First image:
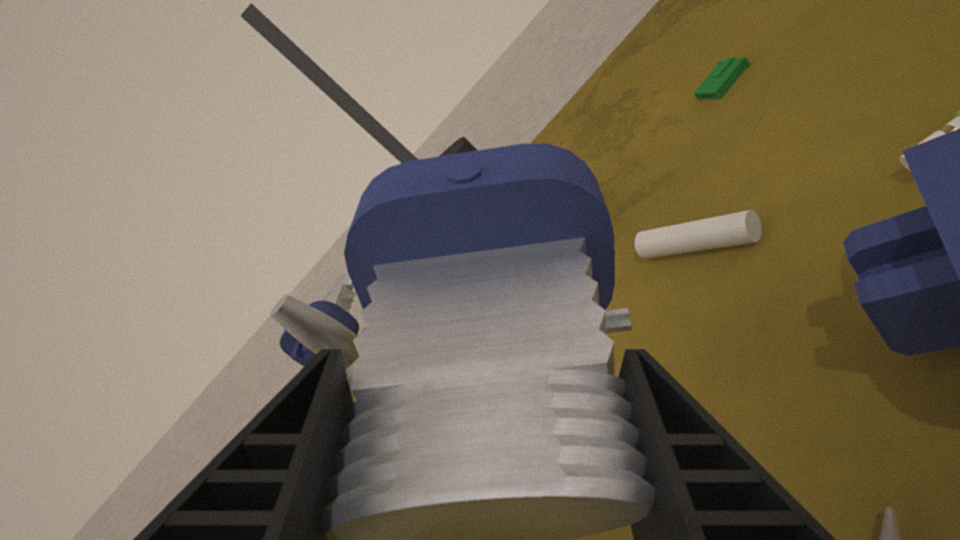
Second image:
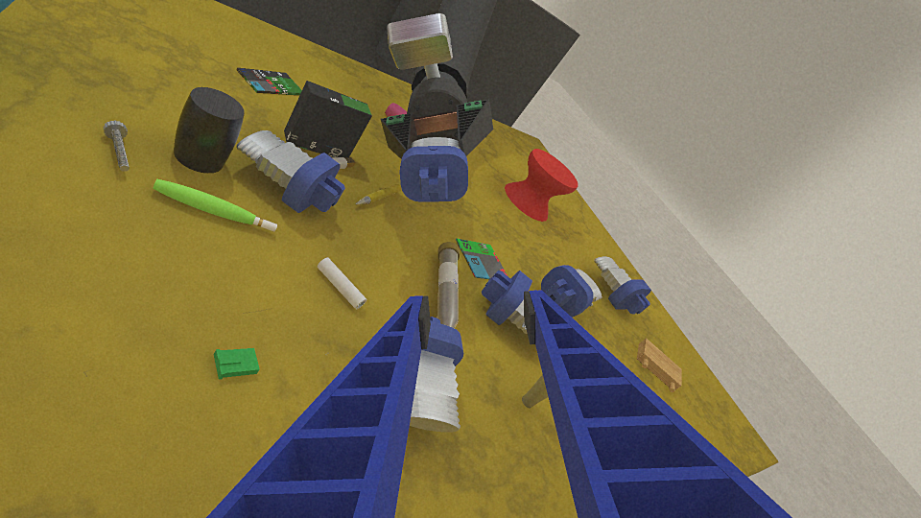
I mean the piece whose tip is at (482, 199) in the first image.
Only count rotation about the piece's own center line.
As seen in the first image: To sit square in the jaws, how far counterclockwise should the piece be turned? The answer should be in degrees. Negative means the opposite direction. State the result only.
-9
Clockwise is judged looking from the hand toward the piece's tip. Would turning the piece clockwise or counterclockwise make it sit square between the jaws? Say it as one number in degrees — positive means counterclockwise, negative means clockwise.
-9
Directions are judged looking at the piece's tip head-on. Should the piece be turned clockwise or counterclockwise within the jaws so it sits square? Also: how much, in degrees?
counterclockwise, 9°
